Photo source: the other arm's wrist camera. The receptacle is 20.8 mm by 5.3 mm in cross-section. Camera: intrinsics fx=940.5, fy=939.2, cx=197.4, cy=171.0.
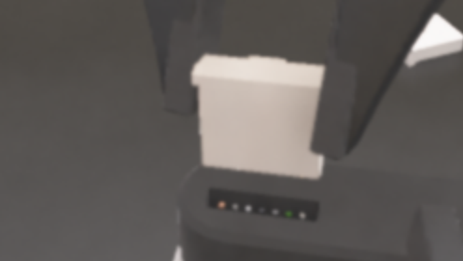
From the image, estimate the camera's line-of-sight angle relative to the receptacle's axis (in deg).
44.9°

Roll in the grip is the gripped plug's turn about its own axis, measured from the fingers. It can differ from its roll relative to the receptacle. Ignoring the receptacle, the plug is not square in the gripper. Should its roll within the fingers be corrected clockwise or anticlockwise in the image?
Clockwise

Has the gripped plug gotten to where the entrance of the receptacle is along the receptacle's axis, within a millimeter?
No

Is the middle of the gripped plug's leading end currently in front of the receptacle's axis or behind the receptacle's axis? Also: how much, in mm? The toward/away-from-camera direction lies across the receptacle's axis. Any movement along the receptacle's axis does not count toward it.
Behind, 0.1 mm

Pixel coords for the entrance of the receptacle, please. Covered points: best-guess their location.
(261,204)

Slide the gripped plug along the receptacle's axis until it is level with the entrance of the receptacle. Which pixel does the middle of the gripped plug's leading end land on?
(261,204)

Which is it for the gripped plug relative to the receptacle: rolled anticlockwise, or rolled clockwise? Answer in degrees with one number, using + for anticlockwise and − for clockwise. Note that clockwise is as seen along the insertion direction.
0.0

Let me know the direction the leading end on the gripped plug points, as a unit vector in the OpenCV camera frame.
[0.04, 0.73, 0.68]

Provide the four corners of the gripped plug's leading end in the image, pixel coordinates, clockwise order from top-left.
(208,147), (322,160), (319,180), (202,166)

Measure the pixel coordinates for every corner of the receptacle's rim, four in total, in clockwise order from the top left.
(209,187), (320,201), (316,222), (203,207)

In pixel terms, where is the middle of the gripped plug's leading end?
(262,163)

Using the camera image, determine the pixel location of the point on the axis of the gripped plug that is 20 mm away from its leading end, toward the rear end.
(262,71)

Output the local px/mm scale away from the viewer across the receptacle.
3.9

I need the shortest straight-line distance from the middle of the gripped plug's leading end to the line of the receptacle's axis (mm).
0.1 mm
